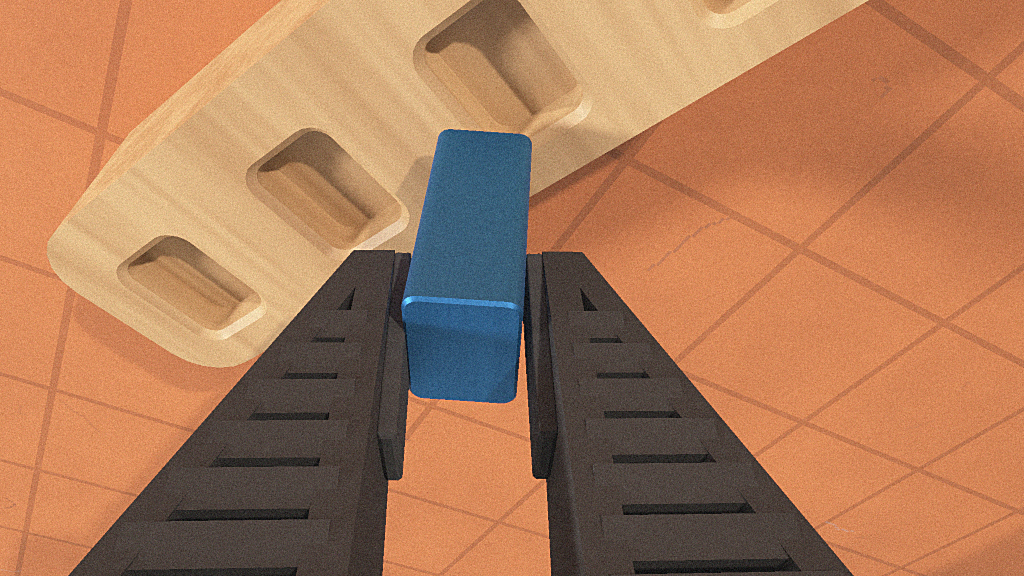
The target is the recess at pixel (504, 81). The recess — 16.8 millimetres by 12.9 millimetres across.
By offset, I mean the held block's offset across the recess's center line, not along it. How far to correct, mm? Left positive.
-2 mm

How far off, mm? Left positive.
2 mm

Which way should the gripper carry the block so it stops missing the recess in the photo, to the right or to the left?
It should carry it to the right.

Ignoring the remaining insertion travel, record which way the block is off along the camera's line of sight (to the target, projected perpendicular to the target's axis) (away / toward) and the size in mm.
Away, 11 mm

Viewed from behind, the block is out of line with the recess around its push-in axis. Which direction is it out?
Clockwise

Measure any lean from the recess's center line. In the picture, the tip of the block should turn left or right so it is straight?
left

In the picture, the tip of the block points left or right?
right

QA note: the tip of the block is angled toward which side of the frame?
Right
